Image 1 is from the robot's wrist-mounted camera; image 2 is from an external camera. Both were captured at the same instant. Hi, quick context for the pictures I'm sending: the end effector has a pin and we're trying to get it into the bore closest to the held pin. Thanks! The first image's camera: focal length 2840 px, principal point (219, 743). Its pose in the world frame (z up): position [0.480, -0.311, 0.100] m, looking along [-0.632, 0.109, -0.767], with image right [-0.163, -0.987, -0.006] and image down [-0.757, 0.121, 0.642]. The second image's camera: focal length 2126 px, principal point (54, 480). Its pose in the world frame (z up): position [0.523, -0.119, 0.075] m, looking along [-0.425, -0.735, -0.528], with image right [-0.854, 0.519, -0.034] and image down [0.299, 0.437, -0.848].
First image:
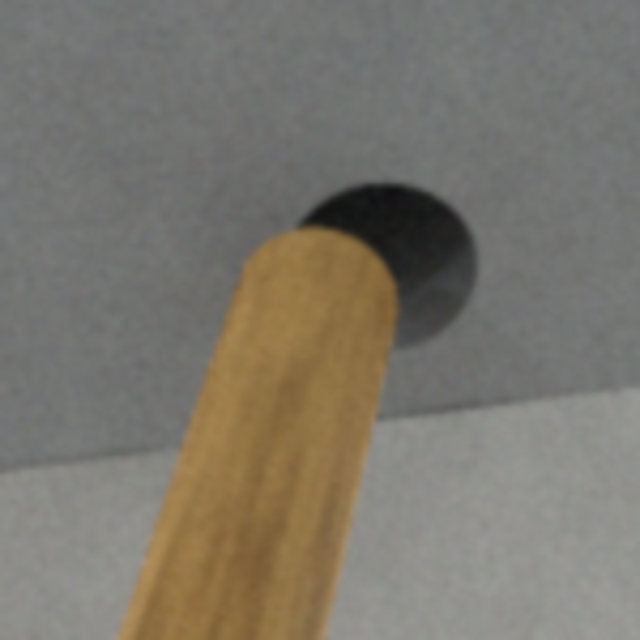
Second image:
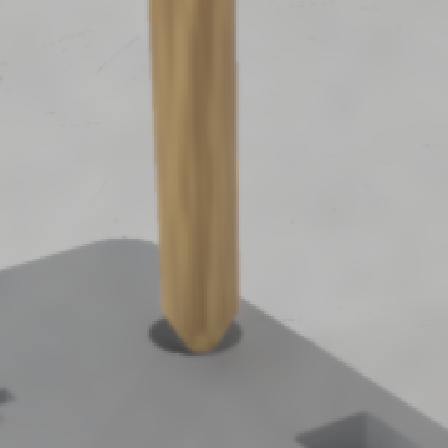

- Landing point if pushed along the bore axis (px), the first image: (328, 259)
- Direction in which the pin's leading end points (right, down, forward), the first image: [0.15, -0.56, 0.82]
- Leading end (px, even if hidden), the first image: (328, 263)
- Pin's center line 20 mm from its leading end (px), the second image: (197, 201)
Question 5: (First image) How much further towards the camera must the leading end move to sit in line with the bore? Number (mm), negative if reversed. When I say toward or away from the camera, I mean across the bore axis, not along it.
-1
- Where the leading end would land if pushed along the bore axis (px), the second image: (201, 345)
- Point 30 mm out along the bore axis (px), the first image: (403, 576)
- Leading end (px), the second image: (201, 341)
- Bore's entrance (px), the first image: (380, 269)
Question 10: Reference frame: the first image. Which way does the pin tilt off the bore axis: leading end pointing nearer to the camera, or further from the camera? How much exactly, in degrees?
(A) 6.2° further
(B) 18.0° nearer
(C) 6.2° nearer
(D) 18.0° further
A
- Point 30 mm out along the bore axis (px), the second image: (196, 97)
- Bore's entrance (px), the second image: (195, 333)
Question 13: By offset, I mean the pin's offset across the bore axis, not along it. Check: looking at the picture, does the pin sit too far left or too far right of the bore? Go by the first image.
Too far left
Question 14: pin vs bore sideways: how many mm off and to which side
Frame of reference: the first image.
3 mm, left
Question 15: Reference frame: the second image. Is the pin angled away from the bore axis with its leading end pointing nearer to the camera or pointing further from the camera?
Further
